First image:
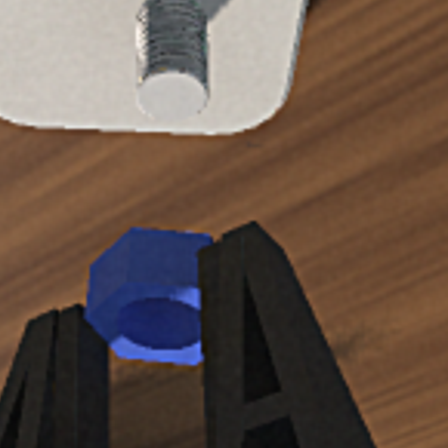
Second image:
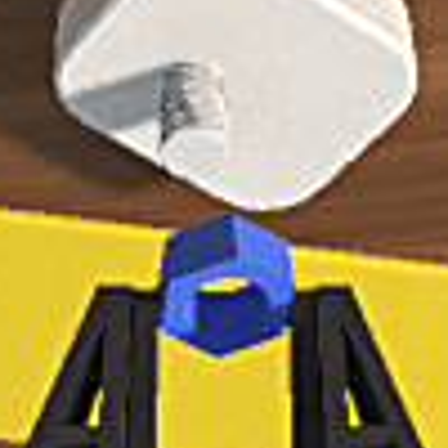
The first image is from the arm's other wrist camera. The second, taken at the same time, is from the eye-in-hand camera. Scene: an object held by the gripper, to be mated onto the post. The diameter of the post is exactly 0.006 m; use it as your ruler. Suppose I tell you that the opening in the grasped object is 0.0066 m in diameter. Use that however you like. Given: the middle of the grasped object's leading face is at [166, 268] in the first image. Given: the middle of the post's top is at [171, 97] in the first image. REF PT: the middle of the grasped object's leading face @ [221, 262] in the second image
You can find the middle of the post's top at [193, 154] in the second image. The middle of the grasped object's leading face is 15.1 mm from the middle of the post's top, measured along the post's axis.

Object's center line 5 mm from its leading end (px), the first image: [161, 323]
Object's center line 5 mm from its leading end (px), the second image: [227, 308]
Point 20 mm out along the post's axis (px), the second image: [197, 326]
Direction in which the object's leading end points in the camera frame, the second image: [-0.09, -0.64, 0.76]
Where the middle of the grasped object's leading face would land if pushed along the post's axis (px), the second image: [217, 135]
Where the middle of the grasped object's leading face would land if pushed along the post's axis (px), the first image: [166, 123]
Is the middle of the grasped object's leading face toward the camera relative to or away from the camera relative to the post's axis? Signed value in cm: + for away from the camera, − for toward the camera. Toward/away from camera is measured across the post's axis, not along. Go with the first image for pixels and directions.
+0.3
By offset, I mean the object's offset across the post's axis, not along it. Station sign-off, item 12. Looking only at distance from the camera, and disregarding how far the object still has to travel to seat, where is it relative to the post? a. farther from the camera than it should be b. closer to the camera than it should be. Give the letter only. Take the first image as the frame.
a
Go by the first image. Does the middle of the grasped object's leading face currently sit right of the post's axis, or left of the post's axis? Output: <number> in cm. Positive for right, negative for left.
0.0
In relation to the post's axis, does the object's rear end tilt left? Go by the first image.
Yes
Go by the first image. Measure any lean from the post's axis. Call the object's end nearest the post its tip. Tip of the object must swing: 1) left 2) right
1
